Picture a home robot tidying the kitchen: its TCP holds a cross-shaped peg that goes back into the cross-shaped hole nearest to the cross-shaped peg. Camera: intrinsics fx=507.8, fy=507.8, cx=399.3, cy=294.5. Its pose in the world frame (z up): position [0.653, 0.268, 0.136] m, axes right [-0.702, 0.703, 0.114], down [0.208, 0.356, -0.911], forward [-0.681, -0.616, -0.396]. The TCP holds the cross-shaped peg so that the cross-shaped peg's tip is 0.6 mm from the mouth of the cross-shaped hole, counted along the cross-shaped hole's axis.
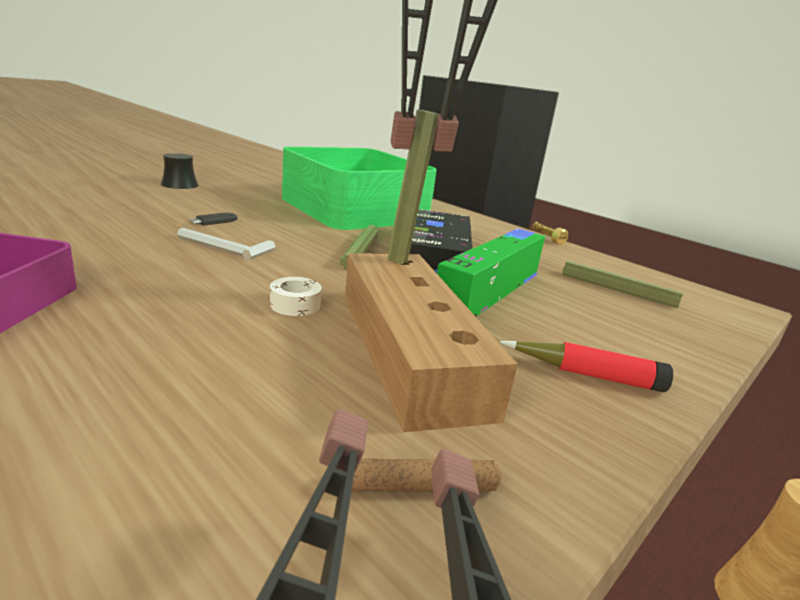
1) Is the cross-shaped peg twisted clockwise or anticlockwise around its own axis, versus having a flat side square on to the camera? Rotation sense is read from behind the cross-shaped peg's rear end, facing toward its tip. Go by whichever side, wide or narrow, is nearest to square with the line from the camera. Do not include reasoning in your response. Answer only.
anticlockwise
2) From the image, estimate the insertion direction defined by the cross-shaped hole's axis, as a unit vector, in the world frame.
[0.00, 0.00, -1.00]
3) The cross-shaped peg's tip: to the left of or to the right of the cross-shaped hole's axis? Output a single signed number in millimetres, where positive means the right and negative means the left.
-4
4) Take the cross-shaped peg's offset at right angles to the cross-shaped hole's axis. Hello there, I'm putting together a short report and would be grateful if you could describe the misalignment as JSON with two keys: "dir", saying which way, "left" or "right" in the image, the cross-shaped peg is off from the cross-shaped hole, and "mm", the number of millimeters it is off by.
{"dir": "left", "mm": 4}
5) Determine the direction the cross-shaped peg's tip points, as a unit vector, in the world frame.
[0.07, -0.04, -1.00]
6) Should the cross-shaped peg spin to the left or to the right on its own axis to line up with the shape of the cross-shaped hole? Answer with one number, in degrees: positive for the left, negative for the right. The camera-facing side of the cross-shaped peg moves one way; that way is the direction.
-4.2
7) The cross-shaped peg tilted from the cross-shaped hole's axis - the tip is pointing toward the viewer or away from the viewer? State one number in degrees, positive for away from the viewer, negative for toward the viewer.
-1.3
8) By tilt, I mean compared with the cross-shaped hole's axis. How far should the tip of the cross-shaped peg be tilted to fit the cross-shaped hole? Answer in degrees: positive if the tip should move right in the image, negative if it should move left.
+4.5°
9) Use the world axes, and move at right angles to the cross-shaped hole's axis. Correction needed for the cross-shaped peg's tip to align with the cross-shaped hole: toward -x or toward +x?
-x
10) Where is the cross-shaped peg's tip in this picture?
(397, 260)
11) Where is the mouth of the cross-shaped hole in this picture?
(403, 261)
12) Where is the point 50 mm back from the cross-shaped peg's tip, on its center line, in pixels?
(414, 178)
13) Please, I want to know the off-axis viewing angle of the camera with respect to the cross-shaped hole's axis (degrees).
70.5°
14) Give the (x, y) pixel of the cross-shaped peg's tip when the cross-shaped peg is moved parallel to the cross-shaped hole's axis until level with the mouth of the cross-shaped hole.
(397, 261)
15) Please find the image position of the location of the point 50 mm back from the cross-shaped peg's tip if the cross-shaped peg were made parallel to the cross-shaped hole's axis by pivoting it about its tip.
(407, 178)
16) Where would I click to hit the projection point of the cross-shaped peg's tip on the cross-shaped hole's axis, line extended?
(403, 260)
